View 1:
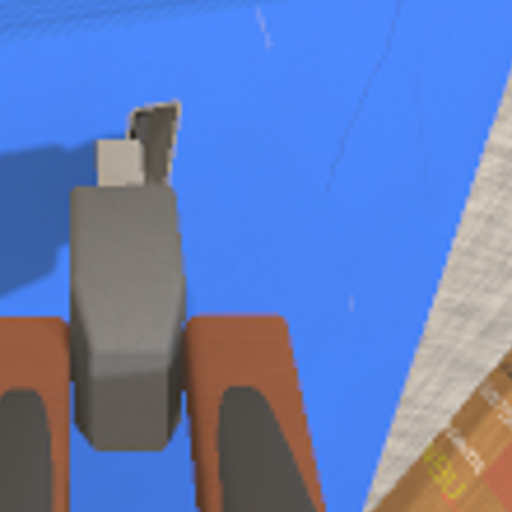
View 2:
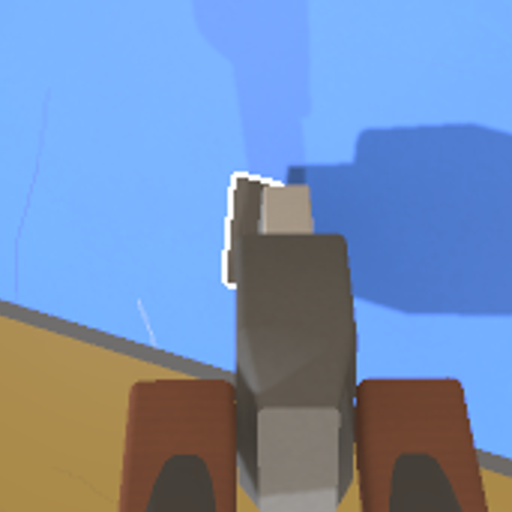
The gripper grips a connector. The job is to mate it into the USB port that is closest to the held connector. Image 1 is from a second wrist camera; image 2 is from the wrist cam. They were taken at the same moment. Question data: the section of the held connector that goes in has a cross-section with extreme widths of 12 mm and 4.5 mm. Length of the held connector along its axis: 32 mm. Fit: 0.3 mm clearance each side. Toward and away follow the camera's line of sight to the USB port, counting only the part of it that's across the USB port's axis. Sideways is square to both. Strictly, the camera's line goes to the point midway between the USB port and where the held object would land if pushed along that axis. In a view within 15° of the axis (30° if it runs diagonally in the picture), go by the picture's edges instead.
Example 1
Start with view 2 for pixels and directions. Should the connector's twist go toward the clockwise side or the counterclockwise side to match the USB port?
clockwise
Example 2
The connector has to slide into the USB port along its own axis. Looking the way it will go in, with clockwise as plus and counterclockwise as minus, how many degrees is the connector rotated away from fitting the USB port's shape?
-5°
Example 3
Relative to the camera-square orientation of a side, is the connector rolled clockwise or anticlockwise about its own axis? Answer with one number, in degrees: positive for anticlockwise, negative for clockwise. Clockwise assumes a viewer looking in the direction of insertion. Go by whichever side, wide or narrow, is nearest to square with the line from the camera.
-3
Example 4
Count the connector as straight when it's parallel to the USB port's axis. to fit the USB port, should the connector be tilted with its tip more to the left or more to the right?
right
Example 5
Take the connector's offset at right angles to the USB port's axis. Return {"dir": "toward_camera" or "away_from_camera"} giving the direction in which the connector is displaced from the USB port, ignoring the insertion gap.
{"dir": "toward_camera"}
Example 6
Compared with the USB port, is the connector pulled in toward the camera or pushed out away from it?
Pulled in
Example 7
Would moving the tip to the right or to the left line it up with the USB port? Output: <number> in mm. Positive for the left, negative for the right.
3
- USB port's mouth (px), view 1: [148, 155]
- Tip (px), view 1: [118, 185]
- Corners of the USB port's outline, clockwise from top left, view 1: [133, 111], [178, 103], [162, 196], [120, 205]
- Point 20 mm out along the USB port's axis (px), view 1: [237, 283]
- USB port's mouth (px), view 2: [253, 235]
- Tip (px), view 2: [286, 235]
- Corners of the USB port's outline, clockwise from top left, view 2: [235, 174], [282, 187], [270, 295], [225, 282]
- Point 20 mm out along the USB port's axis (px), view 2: [172, 332]
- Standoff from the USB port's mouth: 2 mm
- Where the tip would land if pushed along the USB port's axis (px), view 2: [291, 228]
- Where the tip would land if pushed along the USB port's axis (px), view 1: [112, 176]
